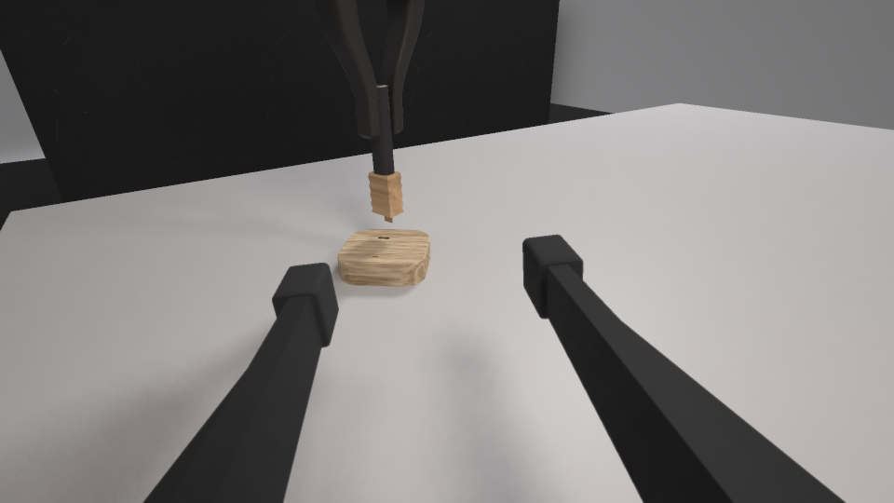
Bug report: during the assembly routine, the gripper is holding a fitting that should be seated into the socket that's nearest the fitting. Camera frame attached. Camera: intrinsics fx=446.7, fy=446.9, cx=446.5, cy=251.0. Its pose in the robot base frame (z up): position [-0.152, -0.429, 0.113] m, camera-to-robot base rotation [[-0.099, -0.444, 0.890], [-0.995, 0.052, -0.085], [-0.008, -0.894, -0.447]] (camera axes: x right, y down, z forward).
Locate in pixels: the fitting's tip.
[388, 221]
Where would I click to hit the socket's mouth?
[383, 238]
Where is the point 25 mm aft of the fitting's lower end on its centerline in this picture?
[384, 177]
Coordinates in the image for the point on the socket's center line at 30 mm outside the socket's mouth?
[379, 184]
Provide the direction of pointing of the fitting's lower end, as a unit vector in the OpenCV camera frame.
[0.02, 0.88, 0.47]
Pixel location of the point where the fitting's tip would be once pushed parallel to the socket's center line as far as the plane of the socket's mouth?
[389, 235]
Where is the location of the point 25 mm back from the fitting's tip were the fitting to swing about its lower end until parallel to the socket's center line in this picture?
[385, 176]
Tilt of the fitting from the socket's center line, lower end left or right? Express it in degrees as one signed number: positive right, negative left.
1
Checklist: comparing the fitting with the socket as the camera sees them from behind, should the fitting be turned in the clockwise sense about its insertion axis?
No
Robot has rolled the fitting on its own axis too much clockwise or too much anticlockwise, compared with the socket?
clockwise
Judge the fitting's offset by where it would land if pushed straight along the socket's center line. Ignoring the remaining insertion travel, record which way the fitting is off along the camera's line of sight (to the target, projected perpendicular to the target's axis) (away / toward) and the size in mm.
Away, 2.9 mm
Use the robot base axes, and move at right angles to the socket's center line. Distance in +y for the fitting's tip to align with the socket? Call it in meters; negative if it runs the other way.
0.0031
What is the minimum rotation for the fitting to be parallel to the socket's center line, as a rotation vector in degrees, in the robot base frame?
[1, 1, 0]
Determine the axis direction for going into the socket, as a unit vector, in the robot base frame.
[0.00, 0.00, -1.00]
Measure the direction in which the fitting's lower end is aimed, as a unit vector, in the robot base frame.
[0.02, -0.02, -1.00]
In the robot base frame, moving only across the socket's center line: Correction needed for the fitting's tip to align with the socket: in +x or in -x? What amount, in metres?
0.0031 m -x
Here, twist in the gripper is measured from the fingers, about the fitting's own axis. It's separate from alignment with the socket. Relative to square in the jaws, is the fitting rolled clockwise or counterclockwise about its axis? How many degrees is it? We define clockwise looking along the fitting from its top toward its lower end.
Can't tell exactly from this view: probably between 12° clockwise and 32° counterclockwise. A closer look or another angle would help.
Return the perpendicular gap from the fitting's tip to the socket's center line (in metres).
0.0044
